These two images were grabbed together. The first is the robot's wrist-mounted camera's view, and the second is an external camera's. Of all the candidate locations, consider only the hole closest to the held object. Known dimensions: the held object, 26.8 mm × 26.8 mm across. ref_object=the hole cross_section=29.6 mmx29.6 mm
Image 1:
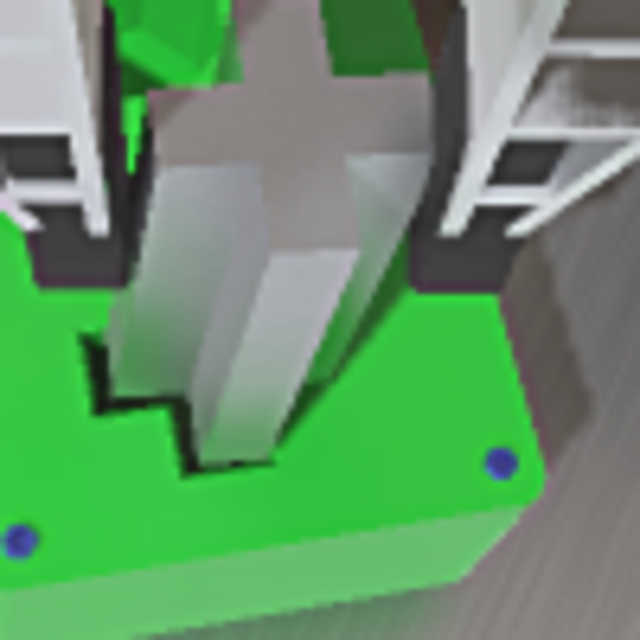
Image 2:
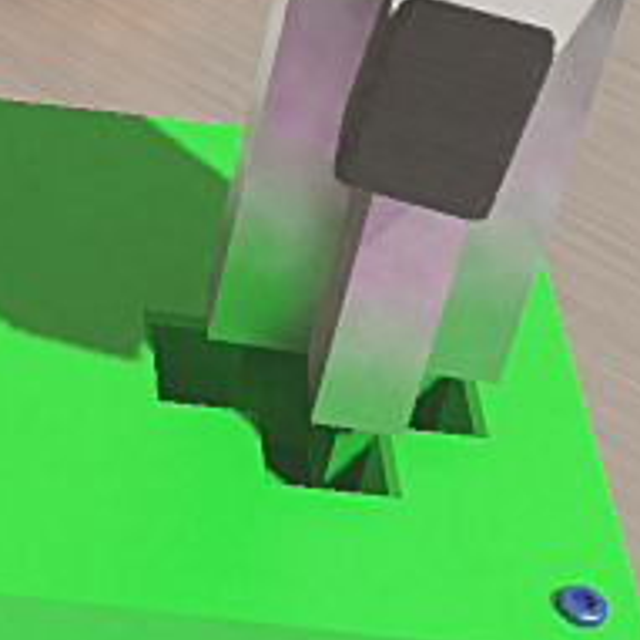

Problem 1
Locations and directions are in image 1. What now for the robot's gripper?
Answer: Turn the held object 4.2 degrees counterclockwise, as seen from its tail end. Shift the held object 1.5 mm left and 2.1 mm away from the camera. Then guide it straight in.

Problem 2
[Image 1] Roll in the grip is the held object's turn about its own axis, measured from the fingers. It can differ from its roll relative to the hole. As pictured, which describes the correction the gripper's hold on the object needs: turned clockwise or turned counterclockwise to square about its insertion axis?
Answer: It needs to be turned clockwise.

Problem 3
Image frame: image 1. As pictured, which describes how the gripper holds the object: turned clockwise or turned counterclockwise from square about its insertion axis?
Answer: It's held turned counterclockwise from square.
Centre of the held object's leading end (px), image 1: (218,357)
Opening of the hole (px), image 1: (206,354)
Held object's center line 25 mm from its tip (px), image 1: (244,275)
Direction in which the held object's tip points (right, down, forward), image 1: [-0.09, 0.41, 0.91]
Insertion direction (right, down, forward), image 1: [-0.09, 0.41, 0.91]
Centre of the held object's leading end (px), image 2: (350,332)
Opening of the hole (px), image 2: (312,373)
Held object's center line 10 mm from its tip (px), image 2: (374,248)
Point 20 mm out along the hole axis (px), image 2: (358,204)
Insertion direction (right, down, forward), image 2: [-0.10, 0.82, 0.56]
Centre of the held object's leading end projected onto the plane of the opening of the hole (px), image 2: (339,373)
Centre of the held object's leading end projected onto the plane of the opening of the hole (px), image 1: (213,372)

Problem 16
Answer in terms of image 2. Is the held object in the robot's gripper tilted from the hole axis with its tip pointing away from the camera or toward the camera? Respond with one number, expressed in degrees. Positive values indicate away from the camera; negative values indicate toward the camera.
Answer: 0.0

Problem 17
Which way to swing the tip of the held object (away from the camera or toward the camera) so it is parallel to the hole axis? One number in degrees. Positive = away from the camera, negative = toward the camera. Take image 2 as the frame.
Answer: 0.0
